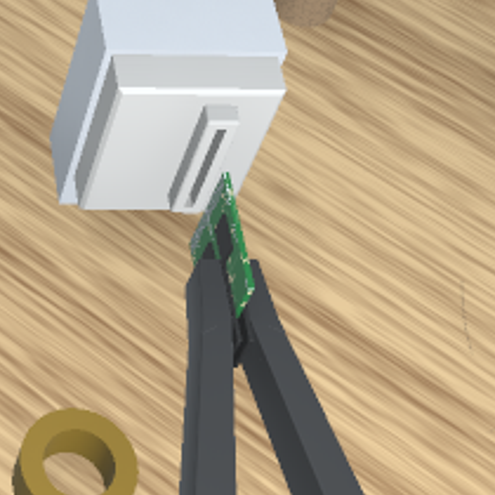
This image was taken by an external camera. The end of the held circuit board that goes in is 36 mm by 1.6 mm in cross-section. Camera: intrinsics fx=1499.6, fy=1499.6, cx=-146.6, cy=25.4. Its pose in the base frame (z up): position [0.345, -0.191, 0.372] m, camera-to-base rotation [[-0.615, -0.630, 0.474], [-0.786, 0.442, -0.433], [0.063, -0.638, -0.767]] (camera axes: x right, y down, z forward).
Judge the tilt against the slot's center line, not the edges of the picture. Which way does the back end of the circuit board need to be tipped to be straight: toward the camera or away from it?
The back end needs to be tipped toward the camera.

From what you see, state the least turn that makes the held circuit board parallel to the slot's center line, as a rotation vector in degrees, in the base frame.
[1, 1, 0]

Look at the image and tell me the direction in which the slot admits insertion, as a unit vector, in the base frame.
[0.81, -0.59, 0.00]

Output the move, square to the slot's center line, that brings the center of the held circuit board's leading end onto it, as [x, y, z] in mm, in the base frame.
[-0.4, -0.5, 1.6]

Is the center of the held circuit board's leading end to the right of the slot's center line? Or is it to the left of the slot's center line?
left

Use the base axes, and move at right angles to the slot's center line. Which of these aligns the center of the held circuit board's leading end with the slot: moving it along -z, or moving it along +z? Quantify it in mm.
+z, 2 mm
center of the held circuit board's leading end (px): [208, 208]
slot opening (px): [204, 170]
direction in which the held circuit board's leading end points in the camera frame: [-0.04, -0.79, 0.61]
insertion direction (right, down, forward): [-0.03, -0.77, 0.64]
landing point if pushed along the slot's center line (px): [200, 173]
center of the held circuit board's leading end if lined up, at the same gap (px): [212, 205]
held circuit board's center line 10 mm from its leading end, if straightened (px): [215, 240]
